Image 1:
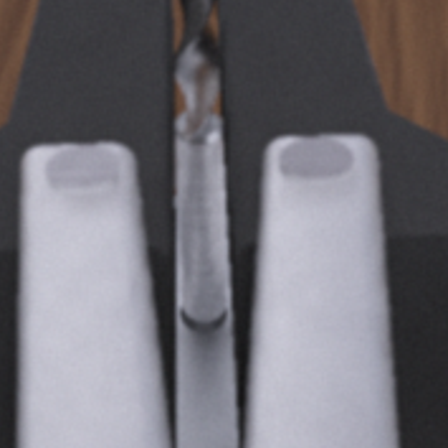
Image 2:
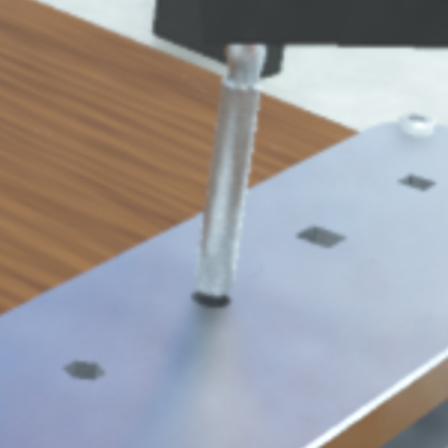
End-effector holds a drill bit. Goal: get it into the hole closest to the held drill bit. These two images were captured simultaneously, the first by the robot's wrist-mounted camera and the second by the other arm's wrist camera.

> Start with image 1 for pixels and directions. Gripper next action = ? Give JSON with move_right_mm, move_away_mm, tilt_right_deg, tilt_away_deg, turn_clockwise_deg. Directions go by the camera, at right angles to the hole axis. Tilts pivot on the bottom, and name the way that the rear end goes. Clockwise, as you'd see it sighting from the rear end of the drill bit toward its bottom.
{"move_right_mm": -0.1, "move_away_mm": 0.0, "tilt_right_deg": 0, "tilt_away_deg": 0, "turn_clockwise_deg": 0}
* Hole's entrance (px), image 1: (203, 312)
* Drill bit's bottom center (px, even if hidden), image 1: (204, 305)
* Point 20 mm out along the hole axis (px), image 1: (200, 185)
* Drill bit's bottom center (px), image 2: (212, 290)
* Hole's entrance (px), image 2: (211, 298)
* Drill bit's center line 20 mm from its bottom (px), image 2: (233, 139)
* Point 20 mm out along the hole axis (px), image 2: (232, 148)
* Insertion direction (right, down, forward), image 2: [-0.12, 0.89, 0.44]
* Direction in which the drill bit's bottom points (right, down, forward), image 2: [-0.12, 0.89, 0.44]
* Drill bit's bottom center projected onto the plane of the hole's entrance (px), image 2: (211, 298)
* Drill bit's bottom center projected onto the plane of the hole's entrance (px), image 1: (204, 312)
